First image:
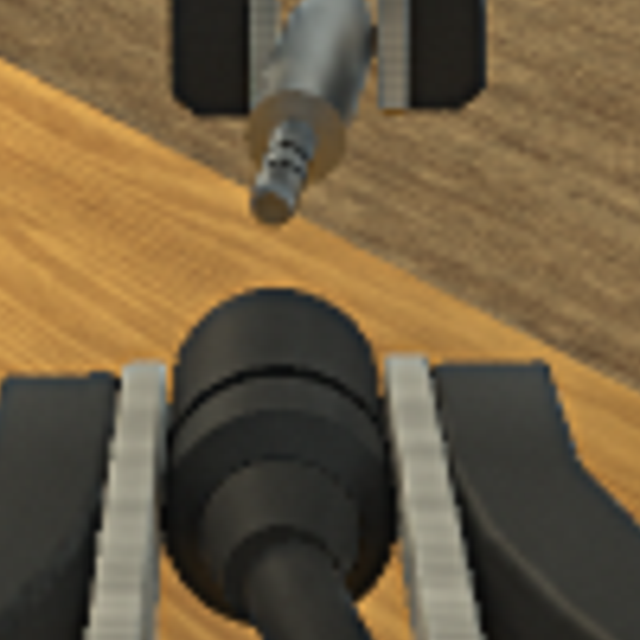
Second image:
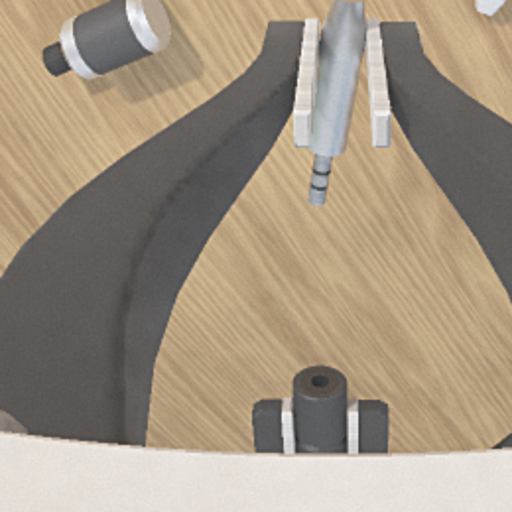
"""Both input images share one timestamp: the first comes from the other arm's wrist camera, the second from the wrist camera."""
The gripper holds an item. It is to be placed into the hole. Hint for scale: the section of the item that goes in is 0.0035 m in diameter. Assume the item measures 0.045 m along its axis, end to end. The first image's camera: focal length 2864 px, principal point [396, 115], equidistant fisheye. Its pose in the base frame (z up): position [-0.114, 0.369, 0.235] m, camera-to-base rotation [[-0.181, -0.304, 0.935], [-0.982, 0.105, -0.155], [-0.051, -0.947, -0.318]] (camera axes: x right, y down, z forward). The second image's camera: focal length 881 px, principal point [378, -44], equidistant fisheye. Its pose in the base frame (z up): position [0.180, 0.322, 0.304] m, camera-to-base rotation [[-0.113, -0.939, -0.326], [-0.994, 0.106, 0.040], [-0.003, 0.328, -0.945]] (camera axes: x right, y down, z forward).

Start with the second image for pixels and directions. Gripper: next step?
Swing the item's rear end 8 degrees left and 9 degrees to the far side, pivoting on its tip. Shift the item 1.2 mm to the near side. Then guide it straight in.

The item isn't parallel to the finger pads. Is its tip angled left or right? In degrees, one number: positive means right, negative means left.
-8
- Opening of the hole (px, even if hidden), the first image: [275, 385]
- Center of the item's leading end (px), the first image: [271, 208]
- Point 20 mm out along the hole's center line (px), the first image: [272, 288]
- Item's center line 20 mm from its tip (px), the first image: [304, 110]
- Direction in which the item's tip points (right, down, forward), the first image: [-0.09, 0.36, -0.93]
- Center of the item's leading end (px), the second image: [316, 202]
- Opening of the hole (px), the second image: [319, 381]
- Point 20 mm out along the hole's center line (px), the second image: [317, 310]
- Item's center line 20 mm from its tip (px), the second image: [330, 117]
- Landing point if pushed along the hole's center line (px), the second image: [320, 377]
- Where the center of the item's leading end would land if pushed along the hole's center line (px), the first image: [277, 405]

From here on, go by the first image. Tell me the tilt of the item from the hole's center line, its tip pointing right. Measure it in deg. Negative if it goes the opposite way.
-8

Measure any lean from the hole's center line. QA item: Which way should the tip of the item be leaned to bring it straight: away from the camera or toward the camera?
The tip should be leaned 8° toward the camera.
